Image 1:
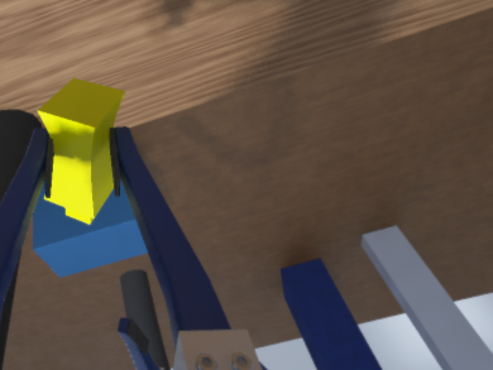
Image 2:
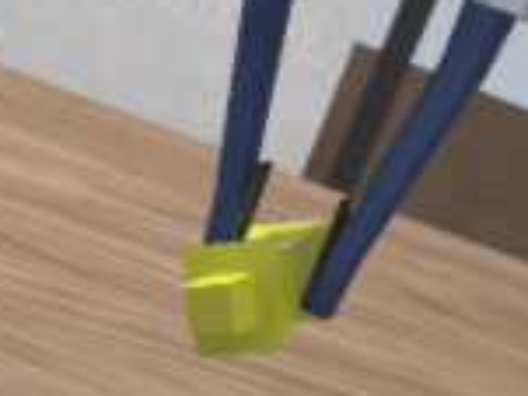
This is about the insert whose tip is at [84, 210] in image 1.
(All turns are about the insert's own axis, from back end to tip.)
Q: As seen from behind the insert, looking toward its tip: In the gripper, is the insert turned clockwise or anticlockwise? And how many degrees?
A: 29° clockwise

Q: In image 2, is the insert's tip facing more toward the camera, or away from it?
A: Toward
